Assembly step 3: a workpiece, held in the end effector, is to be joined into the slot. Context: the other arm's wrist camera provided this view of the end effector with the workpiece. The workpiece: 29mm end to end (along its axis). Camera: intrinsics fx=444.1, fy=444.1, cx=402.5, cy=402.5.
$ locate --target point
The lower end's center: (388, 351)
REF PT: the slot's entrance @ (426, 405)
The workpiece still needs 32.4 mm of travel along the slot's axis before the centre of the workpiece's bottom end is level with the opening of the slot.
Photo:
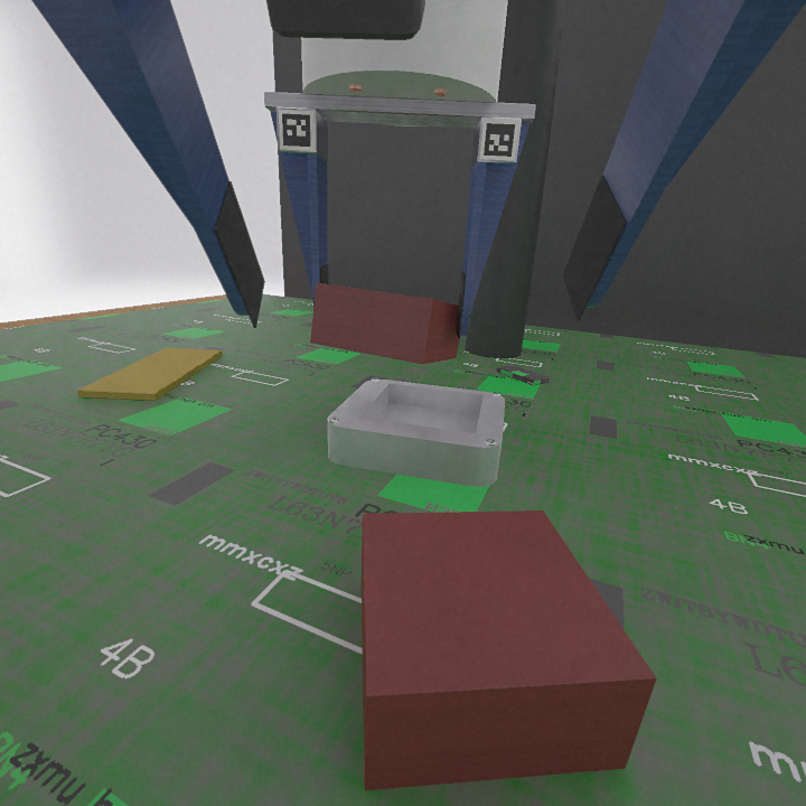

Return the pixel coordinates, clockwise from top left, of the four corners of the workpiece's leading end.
(310, 342), (363, 341), (456, 358), (422, 364)
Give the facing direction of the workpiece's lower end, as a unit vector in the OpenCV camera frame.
[-0.15, 0.97, 0.20]
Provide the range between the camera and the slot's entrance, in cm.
25.5 cm
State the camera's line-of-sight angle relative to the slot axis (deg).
69.3°
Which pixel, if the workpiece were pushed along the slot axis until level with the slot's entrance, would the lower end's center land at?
(386, 407)
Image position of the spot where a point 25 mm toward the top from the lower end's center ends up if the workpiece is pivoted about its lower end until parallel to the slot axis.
(390, 303)
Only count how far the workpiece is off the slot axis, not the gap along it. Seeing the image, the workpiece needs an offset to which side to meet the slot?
The right
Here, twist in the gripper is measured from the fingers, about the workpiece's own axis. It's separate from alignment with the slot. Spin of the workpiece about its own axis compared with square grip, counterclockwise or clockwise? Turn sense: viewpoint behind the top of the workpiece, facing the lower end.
Clockwise
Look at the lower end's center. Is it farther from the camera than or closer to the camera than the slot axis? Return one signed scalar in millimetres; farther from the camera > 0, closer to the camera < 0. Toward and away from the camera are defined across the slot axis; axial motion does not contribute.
-7.8
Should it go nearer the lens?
No
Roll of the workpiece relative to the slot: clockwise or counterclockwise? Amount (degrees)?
Clockwise, 8.8°
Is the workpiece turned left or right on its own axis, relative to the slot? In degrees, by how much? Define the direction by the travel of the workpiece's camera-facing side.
Left, 8.8°
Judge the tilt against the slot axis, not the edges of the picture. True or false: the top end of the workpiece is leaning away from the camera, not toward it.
True
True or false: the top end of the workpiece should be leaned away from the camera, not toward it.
False
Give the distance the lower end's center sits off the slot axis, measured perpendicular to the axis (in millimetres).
24.0 mm
